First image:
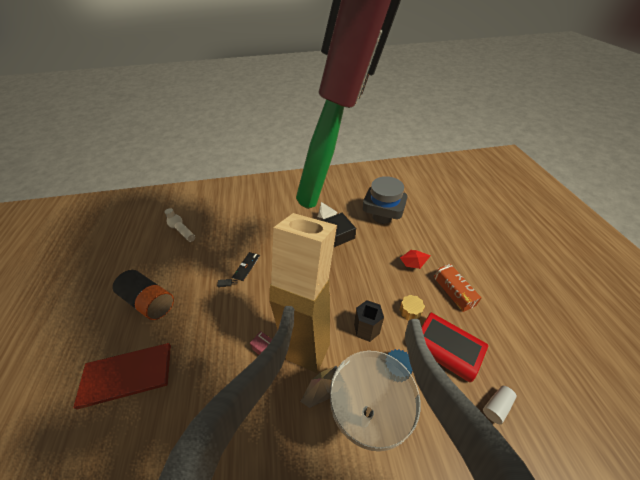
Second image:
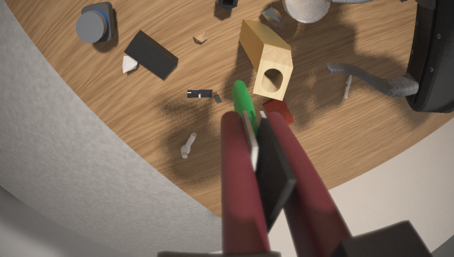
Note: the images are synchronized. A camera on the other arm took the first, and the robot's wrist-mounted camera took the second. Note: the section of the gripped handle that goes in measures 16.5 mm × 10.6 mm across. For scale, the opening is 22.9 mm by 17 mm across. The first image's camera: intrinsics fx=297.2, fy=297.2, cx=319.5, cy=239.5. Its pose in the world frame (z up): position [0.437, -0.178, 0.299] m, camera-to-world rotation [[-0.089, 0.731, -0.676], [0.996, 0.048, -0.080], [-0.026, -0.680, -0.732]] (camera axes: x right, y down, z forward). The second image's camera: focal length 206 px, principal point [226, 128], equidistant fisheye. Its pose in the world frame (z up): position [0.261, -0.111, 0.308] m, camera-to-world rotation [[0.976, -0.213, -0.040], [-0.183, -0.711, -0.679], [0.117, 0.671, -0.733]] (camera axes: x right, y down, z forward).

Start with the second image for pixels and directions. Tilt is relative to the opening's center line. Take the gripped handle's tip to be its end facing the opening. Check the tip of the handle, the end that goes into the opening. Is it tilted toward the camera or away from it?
Away from it

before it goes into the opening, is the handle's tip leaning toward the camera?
no

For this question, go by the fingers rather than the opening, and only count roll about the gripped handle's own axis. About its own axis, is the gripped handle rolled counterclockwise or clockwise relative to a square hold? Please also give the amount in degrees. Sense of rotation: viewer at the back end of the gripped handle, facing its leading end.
Clockwise, 9 degrees

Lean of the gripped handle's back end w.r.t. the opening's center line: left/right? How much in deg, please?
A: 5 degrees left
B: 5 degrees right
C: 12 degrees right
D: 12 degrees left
C

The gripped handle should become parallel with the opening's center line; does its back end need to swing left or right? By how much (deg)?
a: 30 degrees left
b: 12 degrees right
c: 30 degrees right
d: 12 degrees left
d

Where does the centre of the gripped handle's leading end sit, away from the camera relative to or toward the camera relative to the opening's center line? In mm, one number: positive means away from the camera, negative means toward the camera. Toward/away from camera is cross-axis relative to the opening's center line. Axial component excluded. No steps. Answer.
13.8

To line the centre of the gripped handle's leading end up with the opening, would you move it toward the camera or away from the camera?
Toward

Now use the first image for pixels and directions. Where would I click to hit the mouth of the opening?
[306, 226]

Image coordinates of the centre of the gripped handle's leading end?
[305, 204]

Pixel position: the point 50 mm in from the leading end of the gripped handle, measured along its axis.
[322, 144]

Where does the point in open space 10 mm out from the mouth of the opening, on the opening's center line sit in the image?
[307, 212]

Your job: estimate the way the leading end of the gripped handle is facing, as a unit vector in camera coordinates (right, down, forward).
[-0.26, 0.66, 0.70]

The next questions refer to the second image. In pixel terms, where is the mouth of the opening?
[272, 80]

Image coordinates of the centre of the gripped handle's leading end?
[238, 88]

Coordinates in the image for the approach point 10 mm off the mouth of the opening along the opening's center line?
[271, 86]

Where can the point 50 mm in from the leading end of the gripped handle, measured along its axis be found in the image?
[244, 109]

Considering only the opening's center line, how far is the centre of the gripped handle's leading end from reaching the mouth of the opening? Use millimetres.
2.7 mm

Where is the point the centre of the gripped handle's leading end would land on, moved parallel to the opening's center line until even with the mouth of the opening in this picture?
[238, 86]

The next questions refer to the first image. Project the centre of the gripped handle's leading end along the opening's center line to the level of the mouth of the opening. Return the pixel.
[304, 208]

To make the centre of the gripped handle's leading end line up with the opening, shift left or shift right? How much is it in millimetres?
Right, 2.1 mm

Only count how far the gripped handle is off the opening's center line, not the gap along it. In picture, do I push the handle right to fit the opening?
Yes
